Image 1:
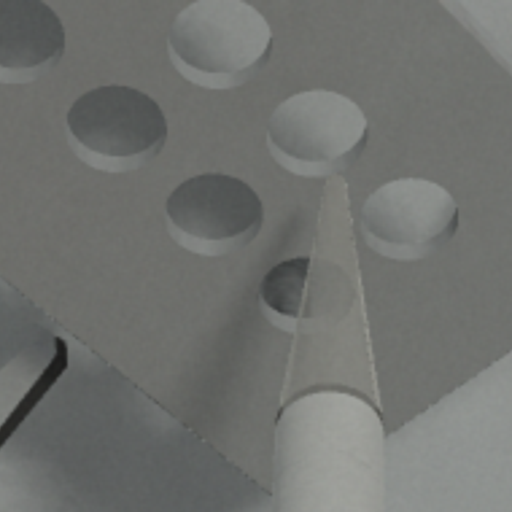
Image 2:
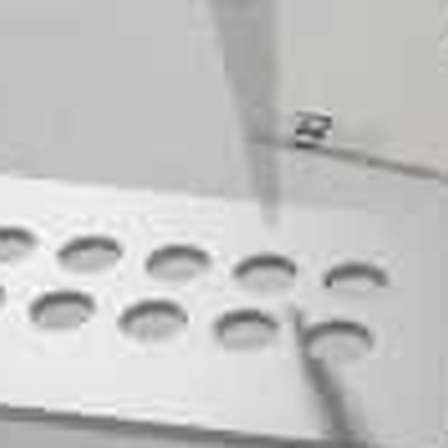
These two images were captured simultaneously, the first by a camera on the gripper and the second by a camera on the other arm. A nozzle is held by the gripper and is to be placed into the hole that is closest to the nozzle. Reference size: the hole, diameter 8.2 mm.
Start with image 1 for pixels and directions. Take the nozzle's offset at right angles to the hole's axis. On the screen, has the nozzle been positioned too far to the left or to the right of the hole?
It has been positioned too far to the right.
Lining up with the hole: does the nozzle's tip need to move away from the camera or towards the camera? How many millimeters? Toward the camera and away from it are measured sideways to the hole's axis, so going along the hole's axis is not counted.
0.0 mm
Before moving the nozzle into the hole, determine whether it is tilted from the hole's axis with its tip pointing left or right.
Right
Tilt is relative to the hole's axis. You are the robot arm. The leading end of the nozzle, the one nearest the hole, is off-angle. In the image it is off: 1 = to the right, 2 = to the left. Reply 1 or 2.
1
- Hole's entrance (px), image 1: (316, 134)
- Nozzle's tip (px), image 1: (335, 182)
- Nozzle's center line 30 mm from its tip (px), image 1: (329, 422)
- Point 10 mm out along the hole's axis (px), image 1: (320, 206)
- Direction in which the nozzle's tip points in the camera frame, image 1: [0.05, -0.69, 0.72]
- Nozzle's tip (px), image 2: (270, 223)
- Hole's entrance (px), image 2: (265, 272)
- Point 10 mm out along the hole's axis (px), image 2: (261, 205)
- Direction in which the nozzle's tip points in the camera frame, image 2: [0.03, 0.65, 0.76]
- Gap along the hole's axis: 6.9 mm
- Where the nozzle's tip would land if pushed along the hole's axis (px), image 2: (273, 268)
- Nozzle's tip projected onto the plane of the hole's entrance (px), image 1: (333, 133)
